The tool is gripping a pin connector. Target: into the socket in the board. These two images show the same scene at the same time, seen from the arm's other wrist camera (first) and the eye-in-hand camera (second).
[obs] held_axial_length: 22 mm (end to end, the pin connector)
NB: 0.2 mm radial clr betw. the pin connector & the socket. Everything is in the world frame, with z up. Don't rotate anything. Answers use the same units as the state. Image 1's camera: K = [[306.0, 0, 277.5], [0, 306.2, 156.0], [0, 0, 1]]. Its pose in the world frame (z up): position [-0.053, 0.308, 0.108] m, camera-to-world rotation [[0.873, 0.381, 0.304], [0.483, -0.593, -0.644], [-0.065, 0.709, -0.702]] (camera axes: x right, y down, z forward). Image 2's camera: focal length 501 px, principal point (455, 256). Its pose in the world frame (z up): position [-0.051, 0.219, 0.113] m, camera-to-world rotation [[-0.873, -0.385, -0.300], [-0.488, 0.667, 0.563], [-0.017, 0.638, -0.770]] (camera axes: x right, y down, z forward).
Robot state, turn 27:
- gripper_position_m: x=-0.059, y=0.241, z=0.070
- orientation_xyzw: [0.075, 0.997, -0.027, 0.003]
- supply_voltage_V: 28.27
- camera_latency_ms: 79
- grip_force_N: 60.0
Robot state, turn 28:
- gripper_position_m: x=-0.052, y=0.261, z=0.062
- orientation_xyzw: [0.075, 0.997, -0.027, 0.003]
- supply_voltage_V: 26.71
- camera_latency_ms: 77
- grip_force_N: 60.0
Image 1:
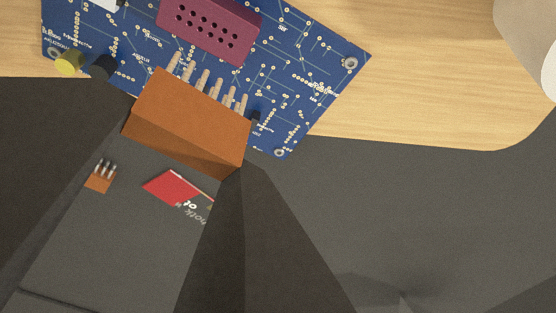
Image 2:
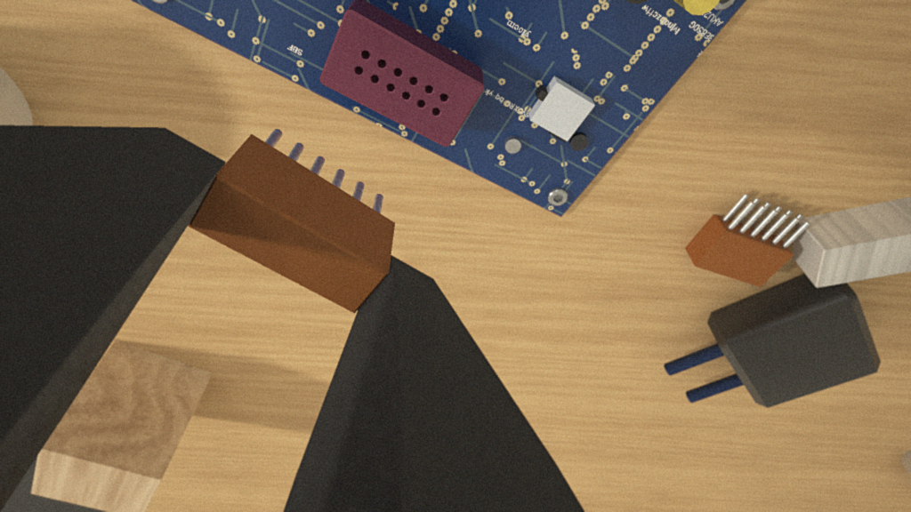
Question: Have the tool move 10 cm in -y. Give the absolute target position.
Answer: x=-0.052, y=0.161, z=0.062

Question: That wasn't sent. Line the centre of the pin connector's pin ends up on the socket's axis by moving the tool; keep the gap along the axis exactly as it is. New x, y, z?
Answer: x=-0.059, y=0.255, z=0.062
